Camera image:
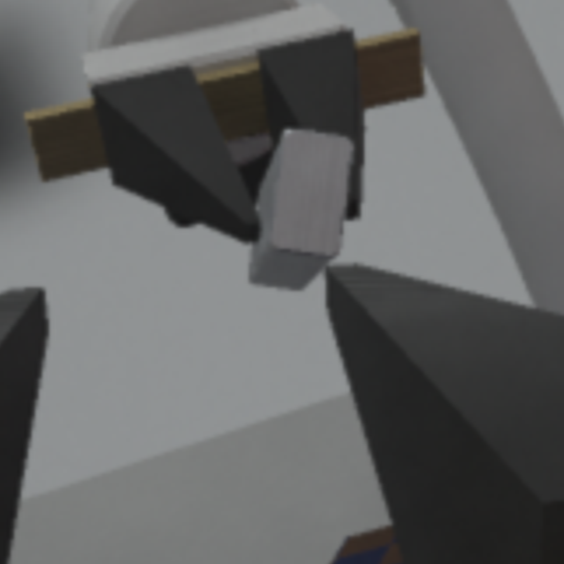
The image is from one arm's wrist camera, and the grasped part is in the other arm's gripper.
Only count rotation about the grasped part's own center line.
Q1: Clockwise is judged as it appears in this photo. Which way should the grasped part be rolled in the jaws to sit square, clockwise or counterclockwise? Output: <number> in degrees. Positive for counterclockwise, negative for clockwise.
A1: 22
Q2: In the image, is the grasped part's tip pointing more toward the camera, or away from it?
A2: toward
